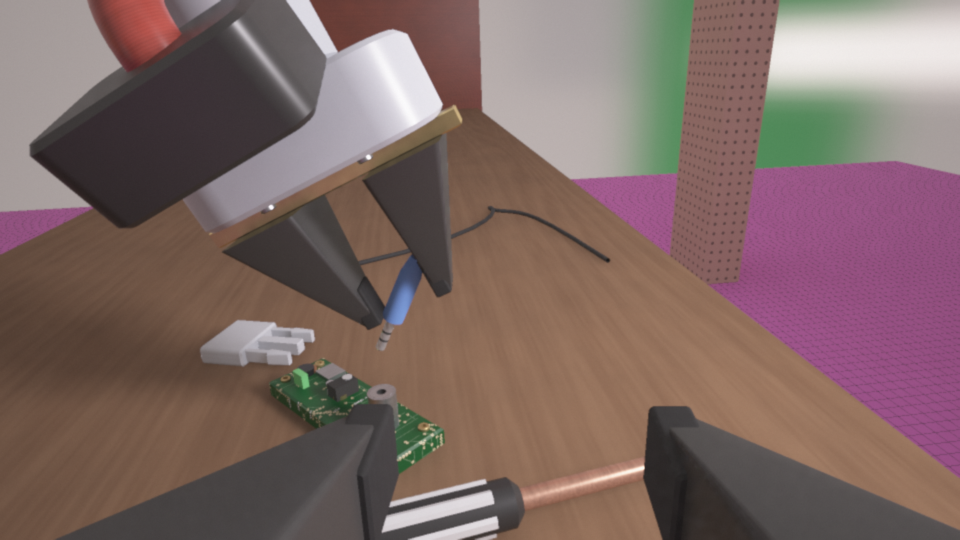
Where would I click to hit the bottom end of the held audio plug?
(379, 348)
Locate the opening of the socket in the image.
(381, 391)
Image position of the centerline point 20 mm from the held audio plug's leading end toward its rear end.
(398, 304)
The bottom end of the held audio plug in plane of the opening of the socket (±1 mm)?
no
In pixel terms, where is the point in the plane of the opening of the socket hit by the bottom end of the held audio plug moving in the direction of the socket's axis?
(383, 385)
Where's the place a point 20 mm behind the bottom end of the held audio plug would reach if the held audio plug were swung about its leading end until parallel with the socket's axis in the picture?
(374, 300)
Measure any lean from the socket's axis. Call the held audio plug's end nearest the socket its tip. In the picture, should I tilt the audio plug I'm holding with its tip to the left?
No
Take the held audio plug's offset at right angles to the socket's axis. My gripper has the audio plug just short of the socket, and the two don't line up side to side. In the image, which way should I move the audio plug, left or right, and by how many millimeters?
Left, 1.1 mm
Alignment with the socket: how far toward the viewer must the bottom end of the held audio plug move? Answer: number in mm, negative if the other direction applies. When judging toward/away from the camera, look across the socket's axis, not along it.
4.0
